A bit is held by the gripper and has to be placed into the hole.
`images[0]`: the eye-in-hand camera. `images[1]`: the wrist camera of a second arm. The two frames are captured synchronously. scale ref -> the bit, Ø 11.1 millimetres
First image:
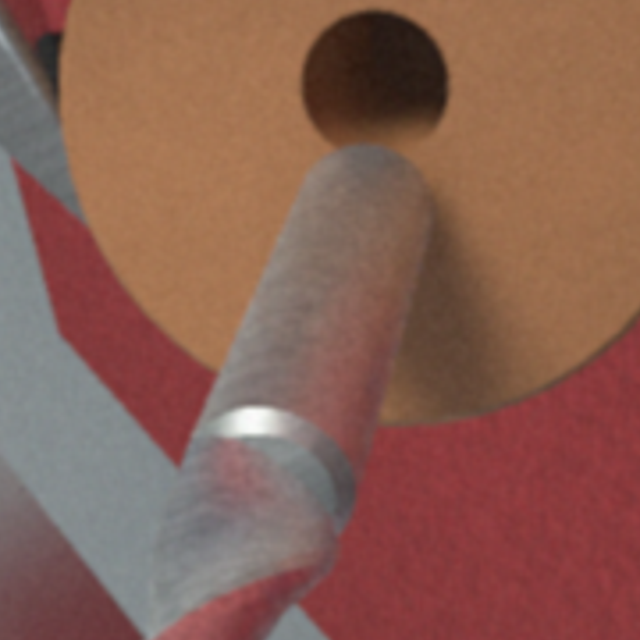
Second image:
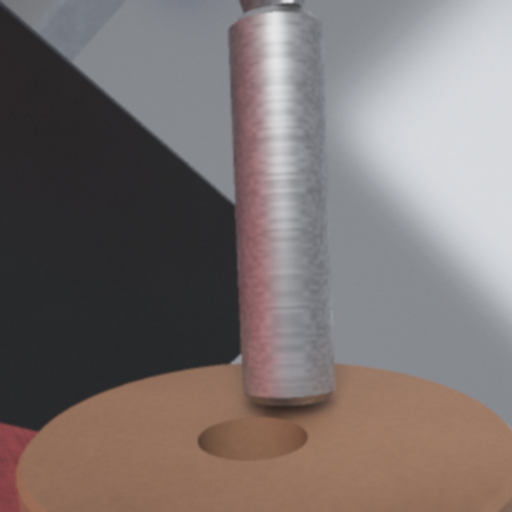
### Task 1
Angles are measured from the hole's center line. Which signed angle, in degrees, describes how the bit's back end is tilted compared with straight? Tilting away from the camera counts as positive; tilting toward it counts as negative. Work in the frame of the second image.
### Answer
+11°
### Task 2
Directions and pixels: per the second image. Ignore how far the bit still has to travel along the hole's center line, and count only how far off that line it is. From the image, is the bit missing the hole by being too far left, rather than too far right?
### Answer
No
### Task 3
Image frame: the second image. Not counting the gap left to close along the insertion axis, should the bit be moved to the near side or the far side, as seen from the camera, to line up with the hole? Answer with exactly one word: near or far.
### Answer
near
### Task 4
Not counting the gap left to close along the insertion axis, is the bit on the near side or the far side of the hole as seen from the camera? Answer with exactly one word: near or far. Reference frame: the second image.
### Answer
far
